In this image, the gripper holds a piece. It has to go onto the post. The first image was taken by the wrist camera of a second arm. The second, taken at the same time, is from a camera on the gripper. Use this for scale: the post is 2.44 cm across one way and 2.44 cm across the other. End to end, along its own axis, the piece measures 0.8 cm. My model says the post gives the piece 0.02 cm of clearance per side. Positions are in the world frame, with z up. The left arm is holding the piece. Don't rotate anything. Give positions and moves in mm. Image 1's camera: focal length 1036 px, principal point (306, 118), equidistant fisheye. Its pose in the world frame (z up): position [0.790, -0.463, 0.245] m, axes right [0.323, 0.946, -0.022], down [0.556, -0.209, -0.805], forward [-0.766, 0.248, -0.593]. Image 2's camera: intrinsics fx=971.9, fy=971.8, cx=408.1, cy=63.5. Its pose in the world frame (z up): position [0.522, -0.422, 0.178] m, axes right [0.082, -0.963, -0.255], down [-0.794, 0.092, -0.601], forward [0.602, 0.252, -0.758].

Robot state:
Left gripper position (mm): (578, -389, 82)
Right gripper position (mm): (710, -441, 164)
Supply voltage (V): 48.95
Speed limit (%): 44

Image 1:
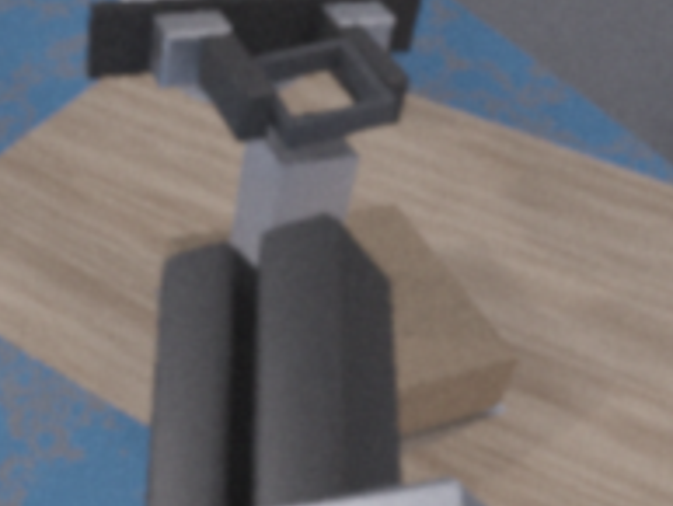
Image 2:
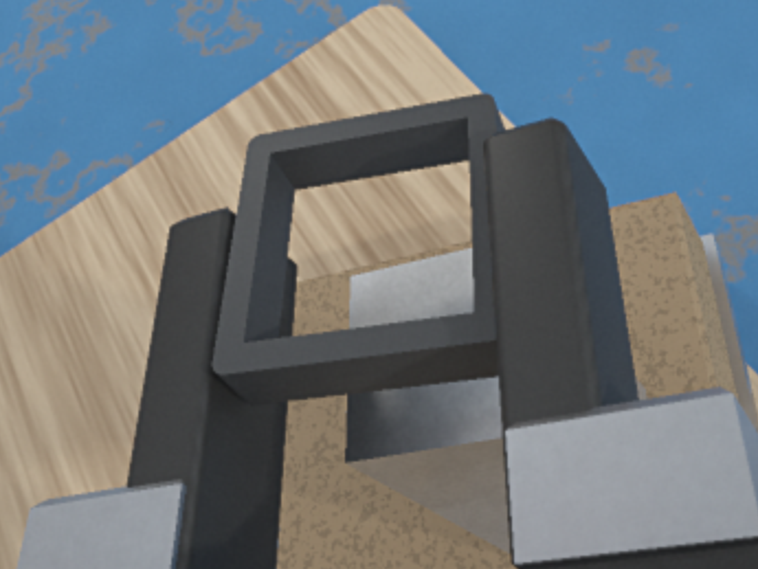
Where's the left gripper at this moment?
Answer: (578, -389, 82)
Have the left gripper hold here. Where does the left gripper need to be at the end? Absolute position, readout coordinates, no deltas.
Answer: (578, -389, 82)
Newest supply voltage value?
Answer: 48.95 V
